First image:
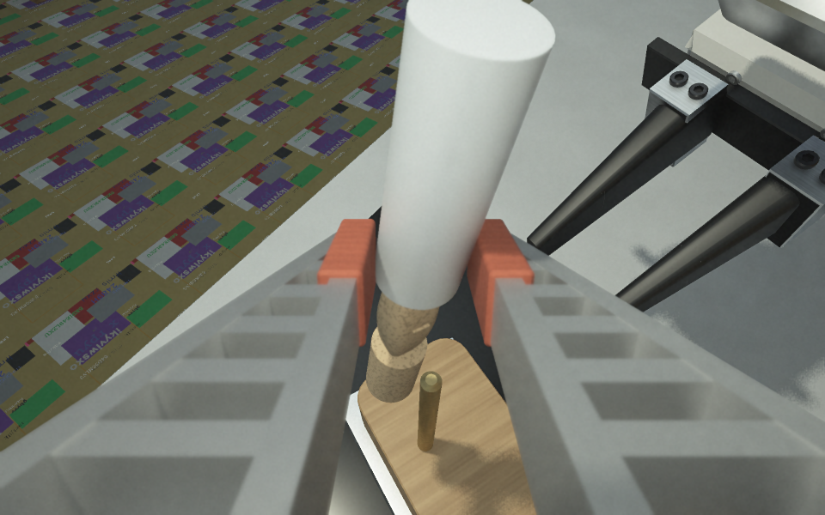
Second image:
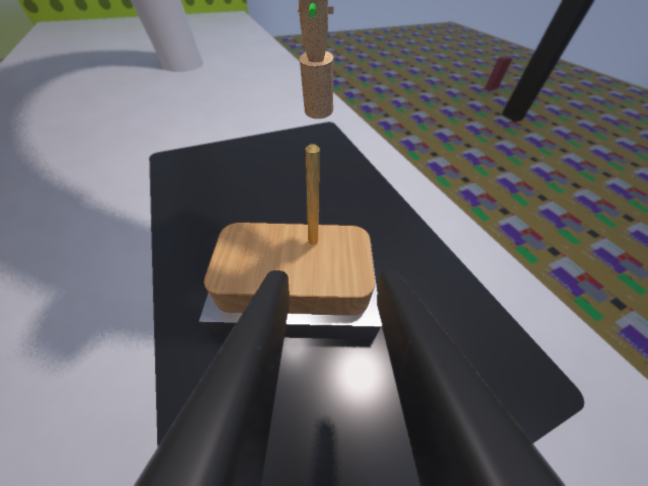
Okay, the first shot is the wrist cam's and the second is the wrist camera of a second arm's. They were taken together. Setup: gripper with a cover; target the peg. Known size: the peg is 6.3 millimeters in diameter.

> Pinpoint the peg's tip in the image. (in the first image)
(431, 379)

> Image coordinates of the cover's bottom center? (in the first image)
(390, 379)

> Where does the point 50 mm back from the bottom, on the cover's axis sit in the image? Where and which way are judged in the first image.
(419, 264)

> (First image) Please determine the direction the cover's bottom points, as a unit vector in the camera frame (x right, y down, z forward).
[-0.14, 0.60, 0.78]

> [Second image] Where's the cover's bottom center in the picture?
(318, 110)

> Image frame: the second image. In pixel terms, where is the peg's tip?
(312, 146)

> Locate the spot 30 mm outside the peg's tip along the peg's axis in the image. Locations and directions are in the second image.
(312, 67)

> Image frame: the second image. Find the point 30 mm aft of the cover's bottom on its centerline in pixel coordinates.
(314, 26)

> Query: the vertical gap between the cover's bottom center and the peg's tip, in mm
10 mm

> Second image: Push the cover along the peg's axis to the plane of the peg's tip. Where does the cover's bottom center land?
(318, 132)

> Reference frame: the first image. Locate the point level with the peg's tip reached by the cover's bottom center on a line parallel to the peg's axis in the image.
(391, 393)

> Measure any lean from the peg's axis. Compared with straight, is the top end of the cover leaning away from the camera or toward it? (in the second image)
Toward

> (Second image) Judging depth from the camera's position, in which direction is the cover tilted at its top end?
Toward the camera's position

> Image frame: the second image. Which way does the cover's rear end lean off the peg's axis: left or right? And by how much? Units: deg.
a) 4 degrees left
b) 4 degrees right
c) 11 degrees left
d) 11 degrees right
a

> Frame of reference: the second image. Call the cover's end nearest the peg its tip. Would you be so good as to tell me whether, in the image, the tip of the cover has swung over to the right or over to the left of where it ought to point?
It has swung 4° over to the right.

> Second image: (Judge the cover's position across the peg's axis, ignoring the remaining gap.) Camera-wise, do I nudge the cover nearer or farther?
nearer

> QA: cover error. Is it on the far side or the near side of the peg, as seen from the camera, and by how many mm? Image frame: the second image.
Far side, 11 mm

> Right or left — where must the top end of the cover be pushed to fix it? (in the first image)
It must be pushed to the left.

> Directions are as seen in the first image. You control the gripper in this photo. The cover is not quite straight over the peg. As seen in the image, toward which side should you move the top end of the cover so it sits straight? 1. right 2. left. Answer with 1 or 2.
2
